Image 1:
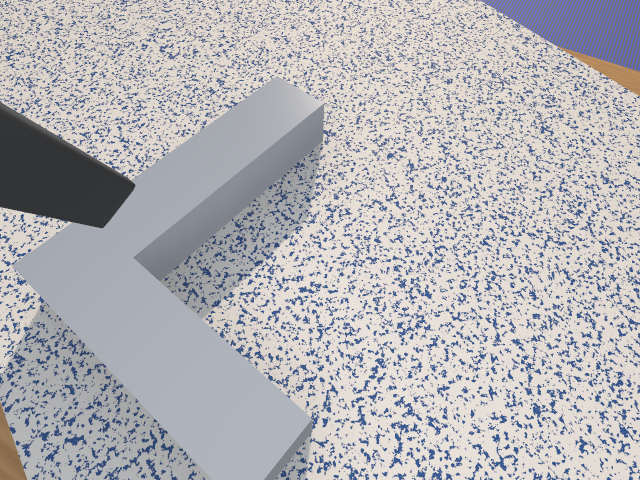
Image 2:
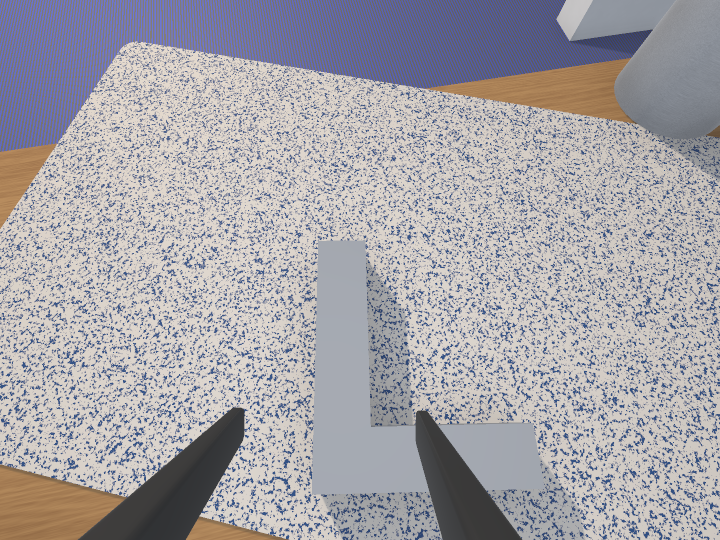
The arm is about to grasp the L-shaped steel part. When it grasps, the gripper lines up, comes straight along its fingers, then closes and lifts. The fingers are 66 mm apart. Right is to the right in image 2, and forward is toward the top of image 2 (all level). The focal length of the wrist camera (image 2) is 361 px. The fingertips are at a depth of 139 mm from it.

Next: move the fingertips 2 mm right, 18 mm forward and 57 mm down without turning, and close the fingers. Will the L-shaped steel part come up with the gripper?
Yes
